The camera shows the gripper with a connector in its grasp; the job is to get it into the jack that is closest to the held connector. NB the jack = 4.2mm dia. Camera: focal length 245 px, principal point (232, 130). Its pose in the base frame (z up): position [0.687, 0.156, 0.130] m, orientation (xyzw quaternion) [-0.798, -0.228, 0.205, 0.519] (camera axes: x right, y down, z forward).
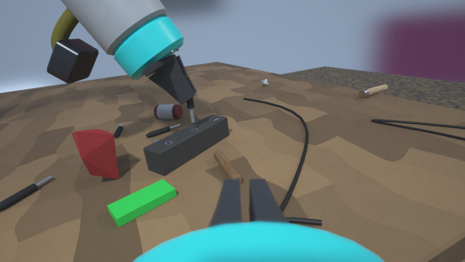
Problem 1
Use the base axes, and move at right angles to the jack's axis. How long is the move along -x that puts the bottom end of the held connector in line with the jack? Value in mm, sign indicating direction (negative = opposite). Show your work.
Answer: Move right ≈ 0.0 mm, along [0.68, 0.73, 0.00]
Move farther from the camera ≈ 0.0 mm, along [-0.73, 0.68, 0.00]
x: 0.0 × 0.68 + 0.0 × -0.73 = 0.0 mm
Final answer: 0.0
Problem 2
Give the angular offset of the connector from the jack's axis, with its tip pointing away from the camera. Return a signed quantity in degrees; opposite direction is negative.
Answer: 0
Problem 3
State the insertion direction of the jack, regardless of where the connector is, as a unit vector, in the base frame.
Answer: [0.00, 0.00, -1.00]
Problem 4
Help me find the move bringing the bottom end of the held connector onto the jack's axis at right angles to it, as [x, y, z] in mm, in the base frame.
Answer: [0.0, 0.0, 0.0]
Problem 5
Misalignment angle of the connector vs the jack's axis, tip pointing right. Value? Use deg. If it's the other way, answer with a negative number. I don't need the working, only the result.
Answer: 0
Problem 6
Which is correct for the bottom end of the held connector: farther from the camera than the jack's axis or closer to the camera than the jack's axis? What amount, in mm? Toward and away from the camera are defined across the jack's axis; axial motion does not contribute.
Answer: Hard to tell from this view: probably between 9.0 mm closer and 5.0 mm farther. A closer look or another angle would help.
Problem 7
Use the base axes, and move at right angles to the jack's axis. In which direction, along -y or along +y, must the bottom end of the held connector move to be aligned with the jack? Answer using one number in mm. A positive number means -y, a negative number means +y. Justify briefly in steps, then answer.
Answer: Move right ≈ 0.0 mm, along [0.68, 0.73, 0.00]
Move farther from the camera ≈ 0.0 mm, along [-0.73, 0.68, 0.00]
y: 0.0 × 0.73 + 0.0 × 0.68 = 0.0 mm
Final answer: 0.0
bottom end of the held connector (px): (193, 122)
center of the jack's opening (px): (194, 129)
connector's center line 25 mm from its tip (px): (190, 101)
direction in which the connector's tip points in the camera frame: [0.09, 0.92, 0.38]
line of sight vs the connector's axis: 71°
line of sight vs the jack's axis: 69°
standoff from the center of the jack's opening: 8.7 mm
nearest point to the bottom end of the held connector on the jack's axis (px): (193, 122)
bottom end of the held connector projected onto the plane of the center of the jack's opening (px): (194, 129)
